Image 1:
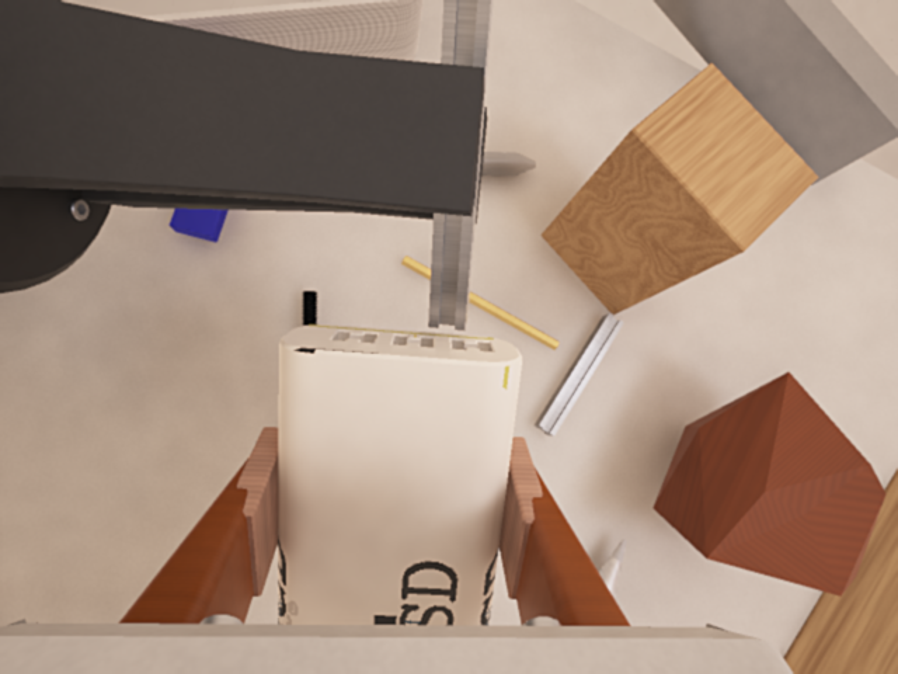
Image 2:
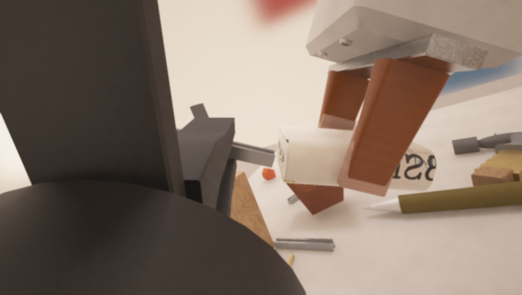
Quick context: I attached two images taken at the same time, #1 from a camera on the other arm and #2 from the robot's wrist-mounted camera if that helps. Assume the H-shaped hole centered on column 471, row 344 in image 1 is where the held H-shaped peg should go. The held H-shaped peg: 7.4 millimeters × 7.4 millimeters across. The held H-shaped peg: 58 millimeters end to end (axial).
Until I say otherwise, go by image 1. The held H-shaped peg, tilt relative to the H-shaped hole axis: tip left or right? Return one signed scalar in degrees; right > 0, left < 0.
1
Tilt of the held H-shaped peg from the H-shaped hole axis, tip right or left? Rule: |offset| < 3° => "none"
none
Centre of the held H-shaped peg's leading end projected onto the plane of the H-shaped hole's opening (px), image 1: x=447, y=335
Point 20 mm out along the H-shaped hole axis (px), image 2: x=243, y=144
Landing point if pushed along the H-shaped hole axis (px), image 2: x=278, y=159
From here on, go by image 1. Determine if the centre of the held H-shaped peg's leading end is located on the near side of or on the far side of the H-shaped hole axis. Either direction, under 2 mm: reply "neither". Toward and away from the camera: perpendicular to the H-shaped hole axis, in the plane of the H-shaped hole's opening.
Far side
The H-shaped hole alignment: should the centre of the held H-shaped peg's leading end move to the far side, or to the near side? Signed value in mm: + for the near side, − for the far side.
6
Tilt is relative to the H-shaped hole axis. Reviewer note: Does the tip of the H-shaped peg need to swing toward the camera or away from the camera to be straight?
The tip needs to swing 10° toward the camera.
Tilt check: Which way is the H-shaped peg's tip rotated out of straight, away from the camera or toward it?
The tip is rotated 10° away from the camera.
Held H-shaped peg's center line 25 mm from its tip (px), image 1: x=456, y=198
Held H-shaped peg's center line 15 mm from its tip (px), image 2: x=246, y=153
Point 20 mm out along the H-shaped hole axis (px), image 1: x=481, y=242
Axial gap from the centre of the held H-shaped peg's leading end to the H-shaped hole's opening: 3 mm
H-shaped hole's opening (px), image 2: x=278, y=146
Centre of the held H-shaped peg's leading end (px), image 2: x=273, y=159
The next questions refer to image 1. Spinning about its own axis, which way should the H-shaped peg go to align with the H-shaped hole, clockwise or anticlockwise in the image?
It should go anticlockwise.
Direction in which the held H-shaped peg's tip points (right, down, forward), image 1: [-0.06, 0.91, 0.40]
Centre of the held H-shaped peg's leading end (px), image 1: x=448, y=322
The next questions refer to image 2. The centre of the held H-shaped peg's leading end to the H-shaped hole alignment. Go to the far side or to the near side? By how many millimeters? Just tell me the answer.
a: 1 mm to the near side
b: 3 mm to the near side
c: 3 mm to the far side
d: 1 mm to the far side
c
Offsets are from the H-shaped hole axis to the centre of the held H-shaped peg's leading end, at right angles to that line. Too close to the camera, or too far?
Too close.
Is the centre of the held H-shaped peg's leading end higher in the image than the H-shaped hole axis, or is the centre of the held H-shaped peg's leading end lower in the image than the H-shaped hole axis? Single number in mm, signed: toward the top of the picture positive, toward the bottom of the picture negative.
-7
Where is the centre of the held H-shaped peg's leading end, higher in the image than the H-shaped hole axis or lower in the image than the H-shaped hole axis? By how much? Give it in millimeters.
7 mm lower
